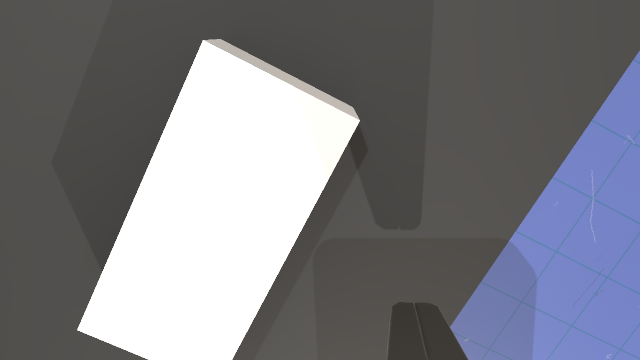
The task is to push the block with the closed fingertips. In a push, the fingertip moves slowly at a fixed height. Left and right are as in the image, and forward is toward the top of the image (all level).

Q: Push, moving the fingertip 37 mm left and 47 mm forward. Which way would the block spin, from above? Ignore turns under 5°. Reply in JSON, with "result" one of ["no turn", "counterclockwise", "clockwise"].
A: {"result": "counterclockwise"}

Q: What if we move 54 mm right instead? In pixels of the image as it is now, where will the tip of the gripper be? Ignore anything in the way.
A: (607, 307)
